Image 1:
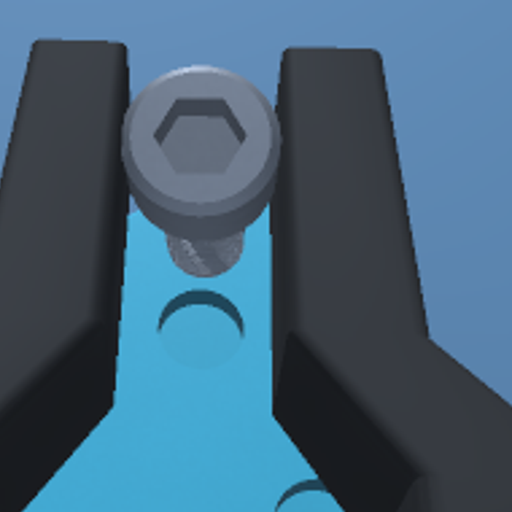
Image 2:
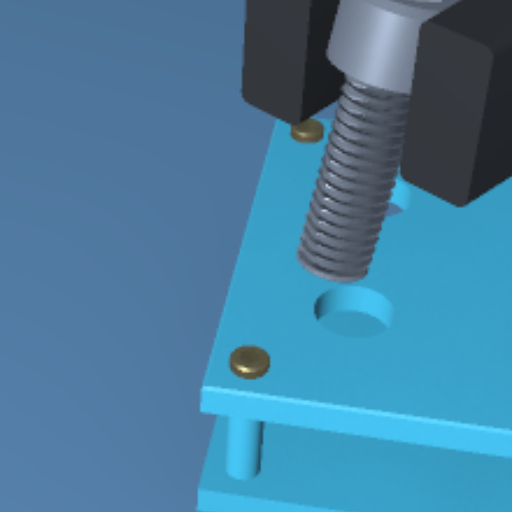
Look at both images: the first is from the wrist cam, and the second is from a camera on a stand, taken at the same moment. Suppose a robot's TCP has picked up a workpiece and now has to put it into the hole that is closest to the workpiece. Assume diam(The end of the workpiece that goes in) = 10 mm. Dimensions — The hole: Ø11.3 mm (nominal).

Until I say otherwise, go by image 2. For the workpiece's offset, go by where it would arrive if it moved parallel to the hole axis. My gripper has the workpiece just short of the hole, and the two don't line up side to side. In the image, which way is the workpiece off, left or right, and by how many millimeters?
Left, 3.8 mm

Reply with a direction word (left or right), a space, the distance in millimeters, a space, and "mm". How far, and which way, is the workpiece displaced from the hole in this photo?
left 3.8 mm

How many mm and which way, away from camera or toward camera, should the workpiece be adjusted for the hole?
5.3 mm away from the camera.

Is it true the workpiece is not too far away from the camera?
Yes

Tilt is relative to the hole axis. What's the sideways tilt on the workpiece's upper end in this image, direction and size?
Right, 8.9°

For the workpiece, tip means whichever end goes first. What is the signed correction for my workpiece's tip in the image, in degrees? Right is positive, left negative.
8.9°

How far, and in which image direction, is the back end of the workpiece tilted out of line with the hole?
8.9° to the right

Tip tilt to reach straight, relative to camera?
10.6° away from the camera.
